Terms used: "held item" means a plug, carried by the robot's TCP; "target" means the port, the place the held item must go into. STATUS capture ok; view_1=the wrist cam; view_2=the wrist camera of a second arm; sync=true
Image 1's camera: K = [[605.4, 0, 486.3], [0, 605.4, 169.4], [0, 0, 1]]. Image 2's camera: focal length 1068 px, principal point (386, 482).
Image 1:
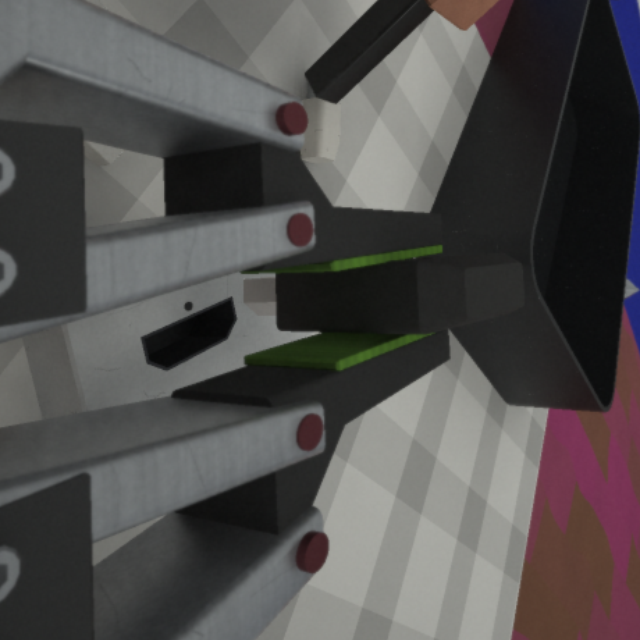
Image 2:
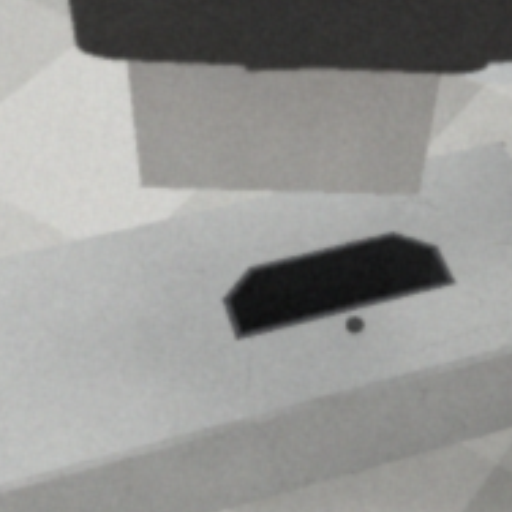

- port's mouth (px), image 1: (194, 334)
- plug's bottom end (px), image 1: (287, 293)
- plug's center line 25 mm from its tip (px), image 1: (372, 291)
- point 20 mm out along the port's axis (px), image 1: (257, 336)
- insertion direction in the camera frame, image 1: [-0.90, 0.10, 0.43]
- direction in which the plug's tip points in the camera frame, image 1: [-0.85, 0.12, 0.51]
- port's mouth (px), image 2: (335, 279)
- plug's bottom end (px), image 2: (281, 160)
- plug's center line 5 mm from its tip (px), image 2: (282, 112)
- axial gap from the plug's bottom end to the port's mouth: 24.5 mm
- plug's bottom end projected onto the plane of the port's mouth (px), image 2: (298, 344)
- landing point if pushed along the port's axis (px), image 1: (210, 294)

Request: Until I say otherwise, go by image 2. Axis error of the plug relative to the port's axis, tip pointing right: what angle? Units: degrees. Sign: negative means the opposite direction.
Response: -6

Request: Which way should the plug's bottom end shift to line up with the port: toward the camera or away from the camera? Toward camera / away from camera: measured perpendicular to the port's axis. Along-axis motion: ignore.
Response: away

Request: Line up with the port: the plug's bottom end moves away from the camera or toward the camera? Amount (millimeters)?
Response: 8.8 mm away

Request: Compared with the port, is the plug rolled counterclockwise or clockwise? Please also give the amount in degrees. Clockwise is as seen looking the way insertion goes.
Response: 15° clockwise

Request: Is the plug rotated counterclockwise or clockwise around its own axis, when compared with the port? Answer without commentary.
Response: clockwise

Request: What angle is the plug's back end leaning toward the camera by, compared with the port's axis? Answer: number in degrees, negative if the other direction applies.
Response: 1

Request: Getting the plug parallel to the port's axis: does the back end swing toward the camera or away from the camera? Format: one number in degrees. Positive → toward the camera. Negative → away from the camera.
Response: -1
